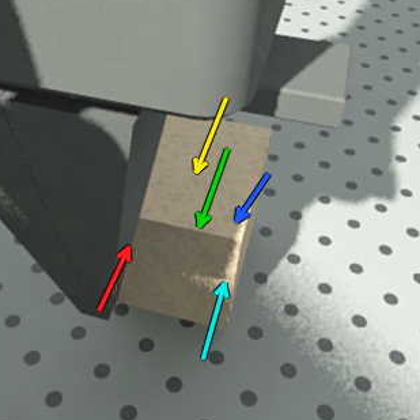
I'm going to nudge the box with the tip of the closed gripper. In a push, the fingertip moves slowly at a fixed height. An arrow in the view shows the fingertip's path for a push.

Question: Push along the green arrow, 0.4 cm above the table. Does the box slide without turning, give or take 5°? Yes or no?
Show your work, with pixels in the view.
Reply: The push goes from (227, 150) to (199, 225).
In the view, it goes mostly down.
The center of mass is at (190, 218). Projected to the push's height, it's at (188, 254).
The push's line passes through the center of mass.
Pushing down, through the center of mass, slides it with almost no turn.
Answer: Yes
